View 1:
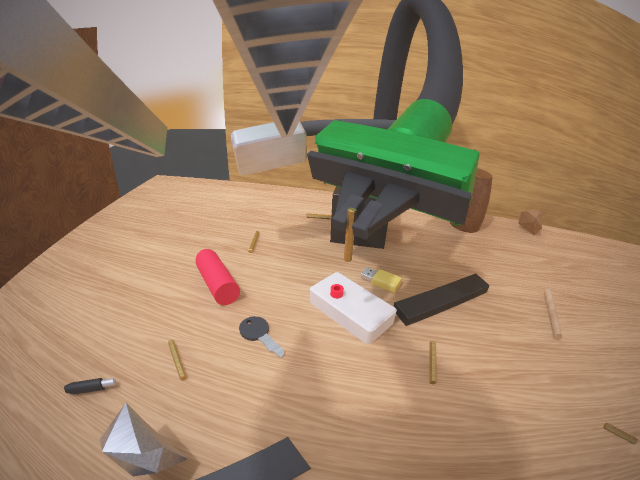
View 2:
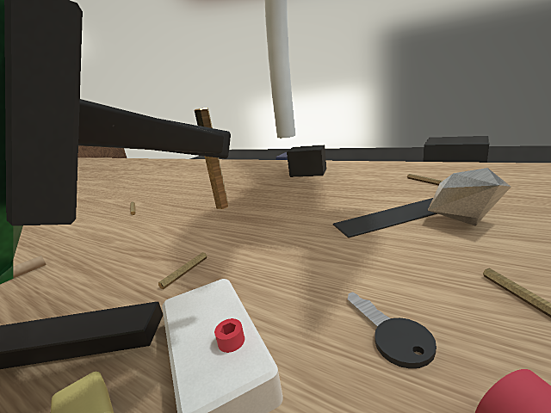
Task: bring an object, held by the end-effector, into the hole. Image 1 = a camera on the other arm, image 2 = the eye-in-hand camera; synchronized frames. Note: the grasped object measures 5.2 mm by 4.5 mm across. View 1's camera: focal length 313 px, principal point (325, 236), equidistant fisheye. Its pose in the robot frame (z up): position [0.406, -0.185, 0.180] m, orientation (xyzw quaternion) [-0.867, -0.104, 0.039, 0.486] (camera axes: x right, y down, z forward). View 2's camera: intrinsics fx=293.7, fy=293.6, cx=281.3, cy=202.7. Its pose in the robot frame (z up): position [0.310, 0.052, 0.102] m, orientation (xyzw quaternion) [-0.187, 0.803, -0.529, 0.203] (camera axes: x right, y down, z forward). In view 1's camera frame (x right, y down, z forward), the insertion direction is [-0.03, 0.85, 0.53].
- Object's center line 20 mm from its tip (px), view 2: (211, 156)
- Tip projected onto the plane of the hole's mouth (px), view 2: (241, 293)
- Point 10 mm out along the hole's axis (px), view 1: (337, 278)
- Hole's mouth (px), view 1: (337, 288)
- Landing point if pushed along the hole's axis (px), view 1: (343, 305)
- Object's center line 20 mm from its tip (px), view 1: (350, 233)
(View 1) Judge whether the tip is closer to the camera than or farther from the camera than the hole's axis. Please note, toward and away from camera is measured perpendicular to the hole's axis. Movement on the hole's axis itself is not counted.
Closer
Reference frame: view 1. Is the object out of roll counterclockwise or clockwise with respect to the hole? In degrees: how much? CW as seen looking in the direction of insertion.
11° counterclockwise
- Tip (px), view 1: (347, 260)
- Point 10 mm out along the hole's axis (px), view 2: (222, 307)
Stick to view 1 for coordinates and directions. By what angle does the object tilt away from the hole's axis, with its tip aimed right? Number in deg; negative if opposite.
0
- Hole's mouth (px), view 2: (228, 328)
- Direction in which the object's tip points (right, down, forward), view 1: [-0.03, 0.85, 0.52]
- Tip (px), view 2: (222, 207)
